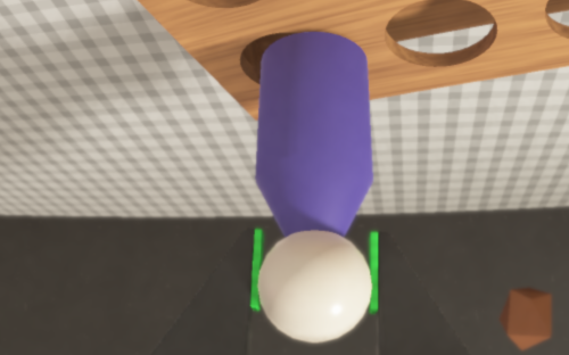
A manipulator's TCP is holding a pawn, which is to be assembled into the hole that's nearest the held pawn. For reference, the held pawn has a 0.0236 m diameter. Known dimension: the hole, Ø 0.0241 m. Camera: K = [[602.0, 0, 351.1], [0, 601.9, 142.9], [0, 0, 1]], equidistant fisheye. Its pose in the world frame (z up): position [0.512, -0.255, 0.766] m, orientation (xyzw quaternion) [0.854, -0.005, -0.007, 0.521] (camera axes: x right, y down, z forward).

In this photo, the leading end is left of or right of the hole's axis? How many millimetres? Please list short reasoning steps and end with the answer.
Leading end at [314, 62], hole at [292, 64]
Gap along the axis ≈ 0.6 mm
Pushed straight in, it lands at [314, 60]
Its miss has a component of 21.7 px right
Scale that way ≈ 4.44 px/mm
Offset = 21.7 / 4.44 = 4.9 mm
Final answer: right, 4.9 mm
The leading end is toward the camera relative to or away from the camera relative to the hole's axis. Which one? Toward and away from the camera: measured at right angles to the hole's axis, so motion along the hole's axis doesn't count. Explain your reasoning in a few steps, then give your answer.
Leading end at [314, 62], hole at [292, 64]
Gap along the axis ≈ 0.6 mm
Pushed straight in, it lands at [314, 60]
Its miss has a component of 5.3 px toward the camera
Scale that way ≈ 2.53 px/mm
Offset = 5.3 / 2.53 = 2.1 mm
Final answer: toward
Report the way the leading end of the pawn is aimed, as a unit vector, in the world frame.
[-0.04, 0.00, -1.00]
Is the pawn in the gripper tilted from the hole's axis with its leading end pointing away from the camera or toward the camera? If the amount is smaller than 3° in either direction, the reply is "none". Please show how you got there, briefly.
Leading end at [314, 62]
50 mm back along its center line: [314, 284]
If it were straight, that would be at [305, 284]
The difference has a component of 0.4 px toward the camera
At about 1.26 px/mm, that's 0.4 / 1.26 = 0.3 mm
Its tail end leans asin(0.3 / 50) = 0° that way
Final answer: none
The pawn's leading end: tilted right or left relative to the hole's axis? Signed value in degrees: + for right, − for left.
-2
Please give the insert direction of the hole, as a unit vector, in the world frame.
[0.00, 0.00, -1.00]
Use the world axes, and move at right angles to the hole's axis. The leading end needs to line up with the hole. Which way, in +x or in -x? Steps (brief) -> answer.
Move right ≈ -4.9 mm, along [0.99, -0.12, 0.00]
Move away from the camera ≈ 2.1 mm, along [-0.12, -0.99, 0.00]
x: -4.9 × 0.99 + 2.1 × -0.12 = -5.1 mm
Final answer: -x
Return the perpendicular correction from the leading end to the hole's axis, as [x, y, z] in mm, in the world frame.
[-5.1, -1.5, 0.0]
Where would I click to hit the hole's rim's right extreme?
[345, 67]
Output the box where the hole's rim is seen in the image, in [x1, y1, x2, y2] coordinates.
[240, 32, 345, 92]
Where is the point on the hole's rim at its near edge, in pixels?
[293, 32]
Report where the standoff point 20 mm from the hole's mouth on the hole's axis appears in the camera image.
[287, 143]
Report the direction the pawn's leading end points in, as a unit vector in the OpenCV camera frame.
[-0.03, -0.89, 0.46]
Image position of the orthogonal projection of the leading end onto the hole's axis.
[292, 66]
